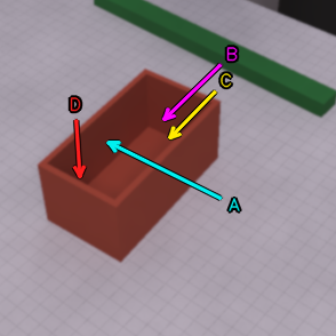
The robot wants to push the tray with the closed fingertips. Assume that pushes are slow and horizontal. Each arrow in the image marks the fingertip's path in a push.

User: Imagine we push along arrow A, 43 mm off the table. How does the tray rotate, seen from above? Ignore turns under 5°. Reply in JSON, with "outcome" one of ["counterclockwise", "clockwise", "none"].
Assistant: {"outcome": "clockwise"}
